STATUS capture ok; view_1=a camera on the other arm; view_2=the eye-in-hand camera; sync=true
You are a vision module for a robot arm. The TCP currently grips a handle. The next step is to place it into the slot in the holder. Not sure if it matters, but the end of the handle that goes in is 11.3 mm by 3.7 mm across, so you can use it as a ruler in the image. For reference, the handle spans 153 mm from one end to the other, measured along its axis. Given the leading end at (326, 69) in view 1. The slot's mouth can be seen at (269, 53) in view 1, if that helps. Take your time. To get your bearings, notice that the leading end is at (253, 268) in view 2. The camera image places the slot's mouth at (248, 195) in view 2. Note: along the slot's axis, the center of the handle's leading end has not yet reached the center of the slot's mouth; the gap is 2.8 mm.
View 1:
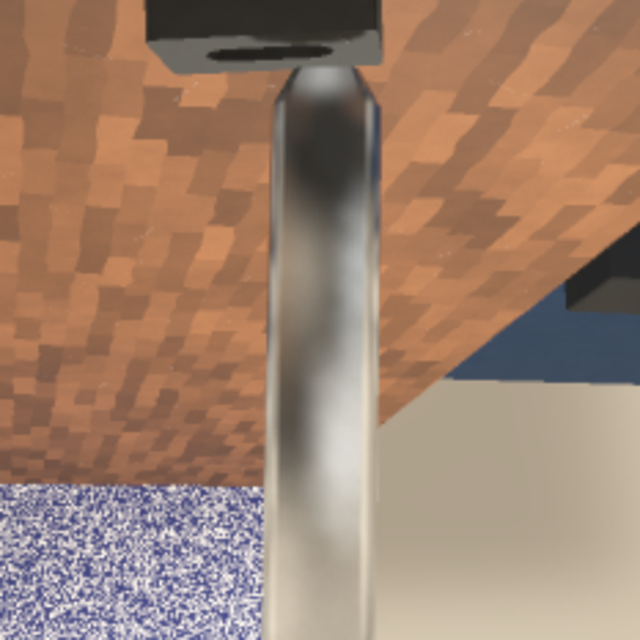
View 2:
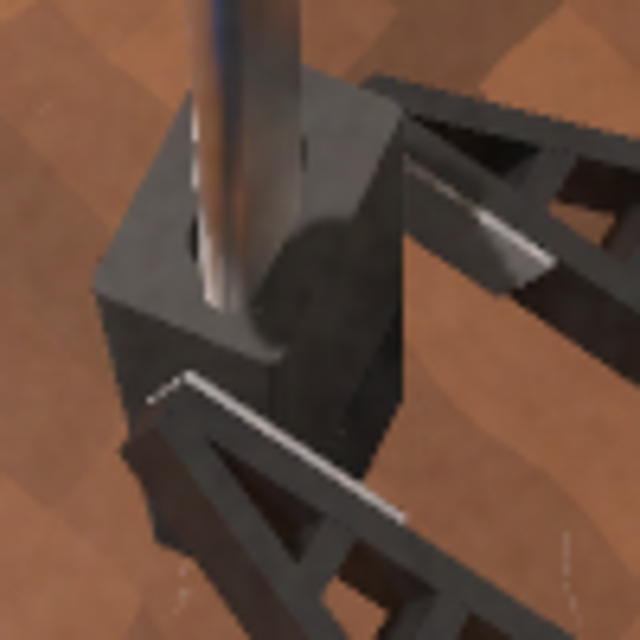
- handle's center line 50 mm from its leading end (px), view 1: (319, 563)
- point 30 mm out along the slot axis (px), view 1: (278, 338)
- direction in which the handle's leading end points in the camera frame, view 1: [0.01, -1.00, 0.06]
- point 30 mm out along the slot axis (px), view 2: (226, 8)
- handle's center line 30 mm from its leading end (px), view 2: (247, 71)
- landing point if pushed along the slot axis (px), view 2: (254, 282)
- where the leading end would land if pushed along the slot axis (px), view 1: (325, 42)
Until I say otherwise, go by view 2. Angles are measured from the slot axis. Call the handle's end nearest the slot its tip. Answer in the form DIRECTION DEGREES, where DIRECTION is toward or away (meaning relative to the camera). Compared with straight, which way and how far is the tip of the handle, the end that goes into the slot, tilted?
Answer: toward 2
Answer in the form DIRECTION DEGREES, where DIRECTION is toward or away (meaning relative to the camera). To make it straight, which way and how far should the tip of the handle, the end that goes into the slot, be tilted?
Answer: away 2
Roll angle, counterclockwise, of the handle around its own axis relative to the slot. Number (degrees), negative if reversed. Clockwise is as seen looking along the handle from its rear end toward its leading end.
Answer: -2
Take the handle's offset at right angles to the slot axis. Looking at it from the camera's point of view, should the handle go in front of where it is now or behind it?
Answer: behind
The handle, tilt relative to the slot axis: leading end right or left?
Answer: left
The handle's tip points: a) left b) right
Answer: a
